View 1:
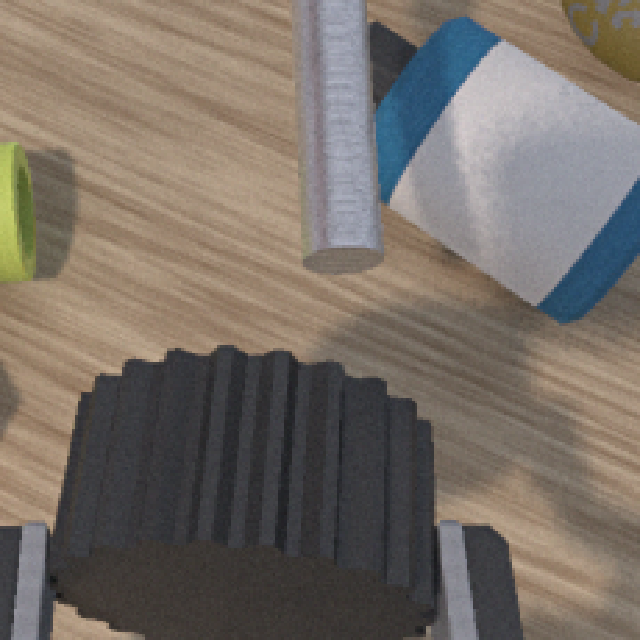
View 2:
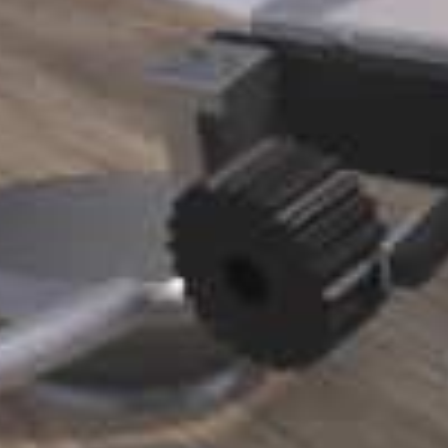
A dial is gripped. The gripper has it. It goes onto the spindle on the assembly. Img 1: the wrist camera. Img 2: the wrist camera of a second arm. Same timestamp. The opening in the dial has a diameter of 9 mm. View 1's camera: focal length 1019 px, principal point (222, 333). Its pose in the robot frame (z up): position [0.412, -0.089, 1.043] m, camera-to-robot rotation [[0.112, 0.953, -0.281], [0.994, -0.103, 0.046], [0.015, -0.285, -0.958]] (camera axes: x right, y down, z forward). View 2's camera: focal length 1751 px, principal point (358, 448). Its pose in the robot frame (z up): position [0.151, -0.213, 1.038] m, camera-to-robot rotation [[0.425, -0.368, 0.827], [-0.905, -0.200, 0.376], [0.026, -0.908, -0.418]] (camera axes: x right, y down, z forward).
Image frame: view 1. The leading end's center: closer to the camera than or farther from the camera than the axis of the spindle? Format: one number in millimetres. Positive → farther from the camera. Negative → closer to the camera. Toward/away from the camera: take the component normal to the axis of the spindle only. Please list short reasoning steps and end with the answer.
View 1: leading end at (253, 436), spindle at (343, 260)
View 2: leading end at (246, 280), spindle at (128, 302)
Let g be the gap along the axis, d the offset away from view 1's camera, and s the offset to the right in view 1
s ≈ -10.0 mm
In view 1 it looks 17.0 mm out along the axis: 0.94 g + 0.35 d + 0.02 s = 17.0
In view 2 it looks 4.9 mm across the axis (down is positive): 0.81 d - 0.59 s = 4.9
Solving: g = 18.8 mm, d = -1.2 mm
Answer: -1.2
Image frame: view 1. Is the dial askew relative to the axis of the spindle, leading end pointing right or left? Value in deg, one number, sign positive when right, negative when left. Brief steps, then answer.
Leading end at (253, 436)
10 mm back along its center line: (244, 530)
If it were straight, that would be at (256, 537)
The difference has a component of 10.2 px left
At about 10.32 px/mm, that's 10.2 / 10.32 = 1.0 mm
Its tail end leans asin(1.0 / 10) = 6° that way, so its leading end points right
Answer: 6
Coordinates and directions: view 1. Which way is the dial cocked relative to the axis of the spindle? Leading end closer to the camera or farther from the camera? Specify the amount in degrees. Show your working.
If it were straight, the dial would be seen about 79° from end-on
It's seen about 65° from end-on
Its tail end leans 79 - 65 = 14° closer to the camera, so its leading end points farther from the camera
Answer: Farther, 14°
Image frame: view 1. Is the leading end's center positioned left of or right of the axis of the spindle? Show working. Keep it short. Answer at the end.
Leading end at (253, 436), spindle at (343, 260)
Gap along the axis ≈ 18.8 mm
Pushed straight on, it lands at (248, 261)
Its miss has a component of 94.5 px left
Scale that way ≈ 9.44 px/mm
Offset = 94.5 / 9.44 = 10.0 mm
Answer: Left
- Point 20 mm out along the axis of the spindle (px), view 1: (353, 446)
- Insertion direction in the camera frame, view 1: [-0.02, -0.96, 0.28]
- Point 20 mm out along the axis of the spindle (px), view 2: (201, 268)
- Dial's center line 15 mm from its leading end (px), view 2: (303, 238)
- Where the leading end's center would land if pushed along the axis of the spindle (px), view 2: (180, 312)
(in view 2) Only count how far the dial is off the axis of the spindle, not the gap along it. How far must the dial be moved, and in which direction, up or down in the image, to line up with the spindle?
5.0 mm up
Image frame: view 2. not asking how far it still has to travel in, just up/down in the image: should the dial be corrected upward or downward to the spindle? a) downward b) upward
b
